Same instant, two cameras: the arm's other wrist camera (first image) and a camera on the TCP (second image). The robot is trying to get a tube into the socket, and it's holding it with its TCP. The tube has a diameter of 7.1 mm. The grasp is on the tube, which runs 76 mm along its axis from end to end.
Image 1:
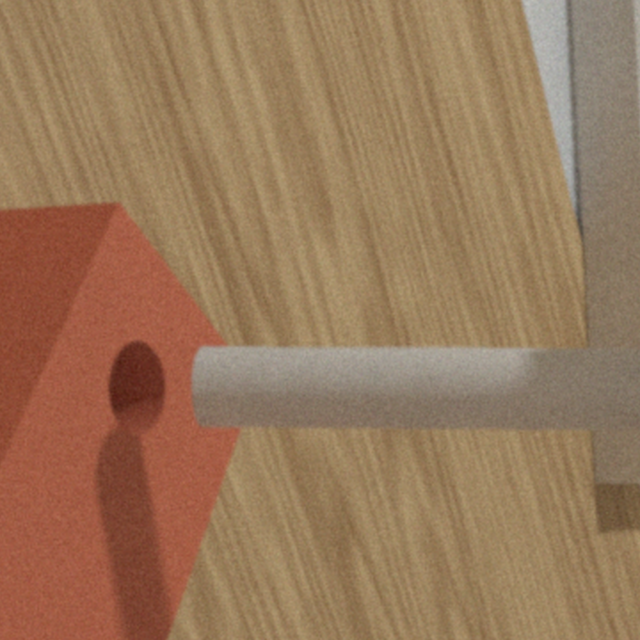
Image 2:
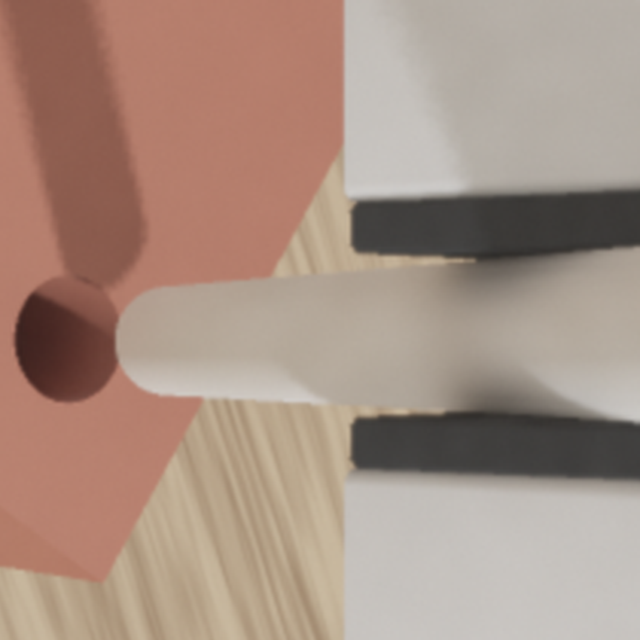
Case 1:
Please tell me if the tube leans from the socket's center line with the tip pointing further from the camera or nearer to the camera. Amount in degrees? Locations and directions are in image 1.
nearer, 17 degrees
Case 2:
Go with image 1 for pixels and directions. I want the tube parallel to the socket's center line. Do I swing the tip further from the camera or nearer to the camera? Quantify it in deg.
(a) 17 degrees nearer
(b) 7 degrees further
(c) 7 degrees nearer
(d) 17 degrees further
d
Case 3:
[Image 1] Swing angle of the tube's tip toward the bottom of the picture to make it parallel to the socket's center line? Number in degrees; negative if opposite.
0
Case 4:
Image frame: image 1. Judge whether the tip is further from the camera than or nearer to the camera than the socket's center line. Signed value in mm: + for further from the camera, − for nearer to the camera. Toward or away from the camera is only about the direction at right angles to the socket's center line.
-2
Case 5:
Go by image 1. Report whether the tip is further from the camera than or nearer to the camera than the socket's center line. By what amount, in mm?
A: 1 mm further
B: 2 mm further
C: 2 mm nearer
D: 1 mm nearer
C
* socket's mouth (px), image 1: (138, 388)
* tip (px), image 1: (203, 386)
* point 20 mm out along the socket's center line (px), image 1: (331, 388)
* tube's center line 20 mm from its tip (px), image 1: (428, 388)
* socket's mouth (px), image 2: (69, 339)
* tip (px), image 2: (167, 340)
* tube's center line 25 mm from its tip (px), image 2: (304, 338)
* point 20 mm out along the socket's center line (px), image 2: (245, 339)
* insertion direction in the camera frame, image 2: [-0.48, 0.00, 0.88]
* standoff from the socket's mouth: 8 mm
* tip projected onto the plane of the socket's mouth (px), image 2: (96, 340)
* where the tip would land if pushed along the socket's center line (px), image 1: (123, 387)
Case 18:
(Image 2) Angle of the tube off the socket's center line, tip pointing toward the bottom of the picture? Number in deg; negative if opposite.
0
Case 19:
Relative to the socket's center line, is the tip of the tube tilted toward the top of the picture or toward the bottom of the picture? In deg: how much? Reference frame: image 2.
0 degrees
